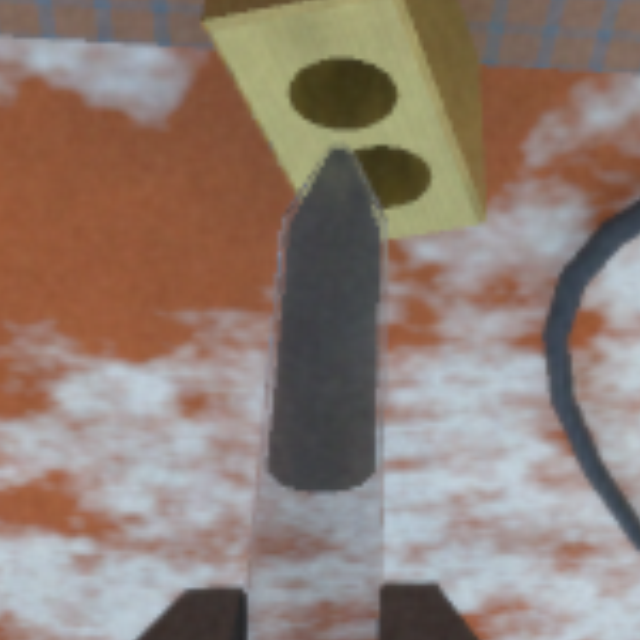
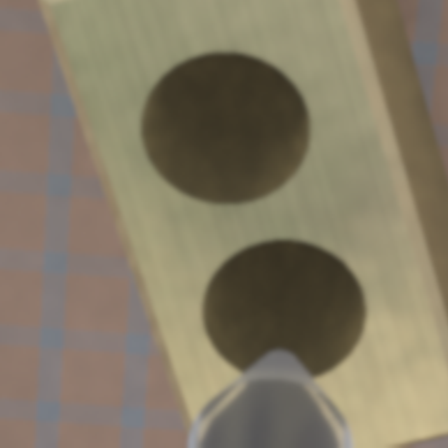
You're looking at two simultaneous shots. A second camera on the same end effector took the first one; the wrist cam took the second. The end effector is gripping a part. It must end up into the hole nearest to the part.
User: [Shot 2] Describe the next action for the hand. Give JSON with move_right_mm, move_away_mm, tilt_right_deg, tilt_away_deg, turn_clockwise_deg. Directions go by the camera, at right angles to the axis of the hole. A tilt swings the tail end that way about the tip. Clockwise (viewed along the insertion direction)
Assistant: {"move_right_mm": -0.1, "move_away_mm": 0.3, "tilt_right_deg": 0, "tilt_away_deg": 0, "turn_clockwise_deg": 0}
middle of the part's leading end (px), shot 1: (339, 150)
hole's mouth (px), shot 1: (343, 95)
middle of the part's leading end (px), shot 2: (279, 367)
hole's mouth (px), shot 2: (284, 312)
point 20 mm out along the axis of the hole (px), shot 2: (270, 440)
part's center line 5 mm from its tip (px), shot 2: (276, 400)
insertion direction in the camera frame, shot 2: [-0.04, -0.29, 0.96]
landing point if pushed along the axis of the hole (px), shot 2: (285, 309)
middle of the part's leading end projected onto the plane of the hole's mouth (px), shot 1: (342, 96)
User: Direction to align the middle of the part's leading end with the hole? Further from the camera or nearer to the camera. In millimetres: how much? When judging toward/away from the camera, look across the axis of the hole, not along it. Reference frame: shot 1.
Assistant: nearer, 0.3 mm
